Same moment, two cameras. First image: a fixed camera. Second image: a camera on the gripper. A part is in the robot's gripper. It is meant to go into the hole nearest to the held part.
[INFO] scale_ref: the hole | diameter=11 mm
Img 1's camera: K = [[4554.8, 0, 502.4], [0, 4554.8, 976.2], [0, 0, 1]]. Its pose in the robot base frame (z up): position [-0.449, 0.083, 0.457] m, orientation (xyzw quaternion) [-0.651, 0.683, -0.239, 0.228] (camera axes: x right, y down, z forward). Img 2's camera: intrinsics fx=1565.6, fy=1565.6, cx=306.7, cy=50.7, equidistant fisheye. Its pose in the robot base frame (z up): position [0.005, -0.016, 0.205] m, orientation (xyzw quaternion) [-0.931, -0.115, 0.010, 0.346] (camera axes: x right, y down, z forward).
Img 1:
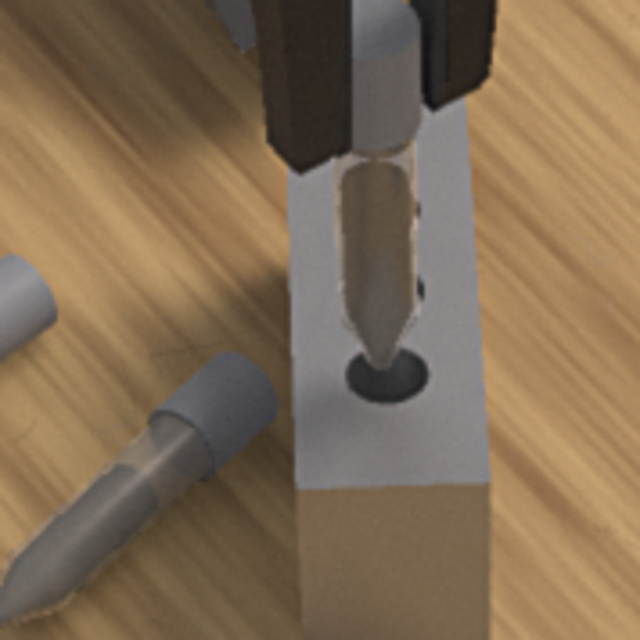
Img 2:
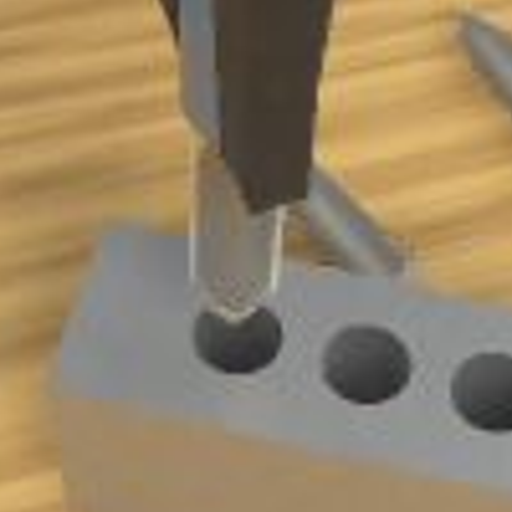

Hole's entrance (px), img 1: [387, 374]
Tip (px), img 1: [380, 363]
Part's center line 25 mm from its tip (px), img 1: [376, 218]
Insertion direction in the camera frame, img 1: [0.00, 0.62, 0.78]
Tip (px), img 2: [232, 315]
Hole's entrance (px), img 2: [237, 335]
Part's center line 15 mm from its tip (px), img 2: [235, 246]
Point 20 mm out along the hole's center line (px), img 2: [241, 244]
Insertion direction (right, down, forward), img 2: [-0.06, 0.65, 0.76]
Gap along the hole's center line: 3.0 mm
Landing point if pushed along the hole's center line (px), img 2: [232, 327]
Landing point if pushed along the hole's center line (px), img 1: [381, 379]

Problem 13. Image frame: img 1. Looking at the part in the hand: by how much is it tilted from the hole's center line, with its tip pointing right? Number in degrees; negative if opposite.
0

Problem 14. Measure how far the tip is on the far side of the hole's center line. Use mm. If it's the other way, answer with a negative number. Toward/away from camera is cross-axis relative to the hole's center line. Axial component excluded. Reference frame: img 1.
-0.9

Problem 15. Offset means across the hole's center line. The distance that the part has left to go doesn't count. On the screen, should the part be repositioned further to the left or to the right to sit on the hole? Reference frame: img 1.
It should be repositioned further to the right.

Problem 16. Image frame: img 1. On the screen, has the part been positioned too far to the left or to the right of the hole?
It has been positioned too far to the left.

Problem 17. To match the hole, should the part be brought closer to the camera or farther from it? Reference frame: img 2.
Closer
